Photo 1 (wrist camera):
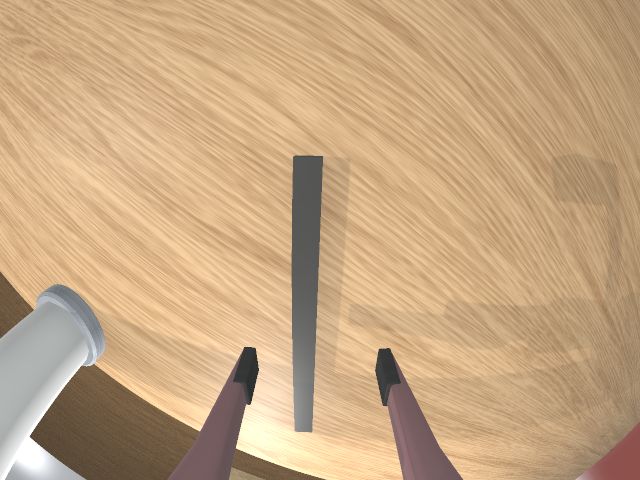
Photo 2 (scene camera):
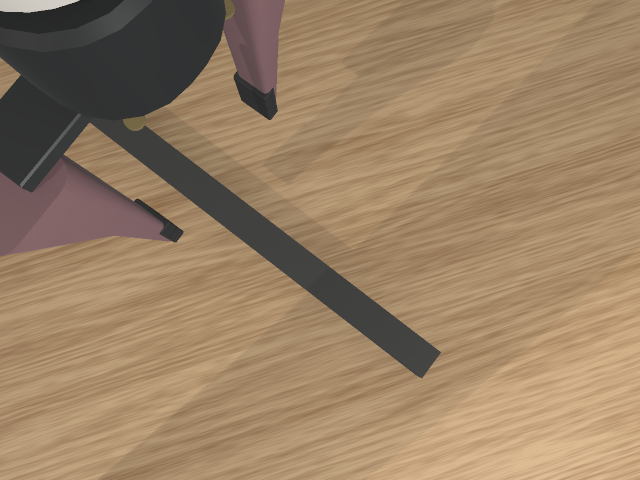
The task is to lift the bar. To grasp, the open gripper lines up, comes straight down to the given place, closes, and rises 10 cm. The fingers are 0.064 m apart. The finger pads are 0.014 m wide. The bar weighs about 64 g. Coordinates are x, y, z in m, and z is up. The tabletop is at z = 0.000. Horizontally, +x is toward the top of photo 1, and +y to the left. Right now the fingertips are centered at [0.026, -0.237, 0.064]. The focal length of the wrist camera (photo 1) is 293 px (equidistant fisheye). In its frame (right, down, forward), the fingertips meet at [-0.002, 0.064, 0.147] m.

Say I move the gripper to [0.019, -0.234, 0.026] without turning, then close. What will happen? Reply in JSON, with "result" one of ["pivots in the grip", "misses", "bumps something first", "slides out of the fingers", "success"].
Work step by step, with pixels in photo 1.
Open fingertips: [264, 328] and [362, 329]
Their height above the table: 0.026 m
Way in: clear.
Between the pads: nothing. They close 0.008 m short of it.
Answer: {"result": "misses"}
